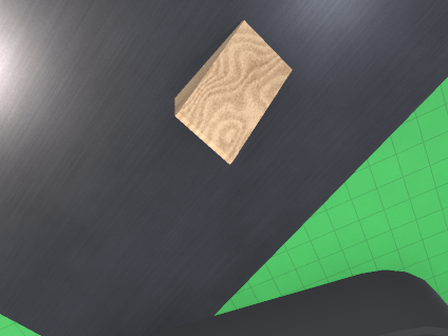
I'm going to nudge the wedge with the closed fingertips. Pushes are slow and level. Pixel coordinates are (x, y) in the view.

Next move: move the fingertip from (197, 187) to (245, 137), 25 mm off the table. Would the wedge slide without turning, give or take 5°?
No
